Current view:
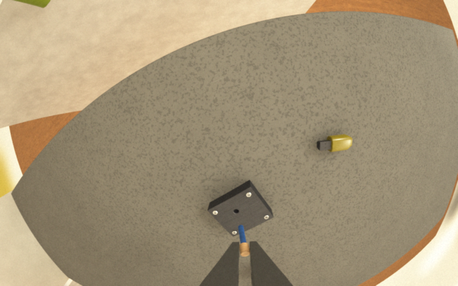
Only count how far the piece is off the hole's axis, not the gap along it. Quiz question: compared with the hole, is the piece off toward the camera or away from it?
Toward it
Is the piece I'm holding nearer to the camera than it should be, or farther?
It's nearer than it should be.
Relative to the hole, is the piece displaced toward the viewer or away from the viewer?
Toward the viewer
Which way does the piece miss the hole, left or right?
right
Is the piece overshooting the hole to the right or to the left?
right
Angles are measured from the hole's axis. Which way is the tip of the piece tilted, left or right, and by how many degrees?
Left, 6.2 degrees
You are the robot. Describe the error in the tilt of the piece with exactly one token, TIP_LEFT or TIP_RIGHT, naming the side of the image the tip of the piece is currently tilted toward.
TIP_LEFT
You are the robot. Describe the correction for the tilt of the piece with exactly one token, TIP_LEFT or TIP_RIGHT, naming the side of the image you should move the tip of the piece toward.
TIP_RIGHT
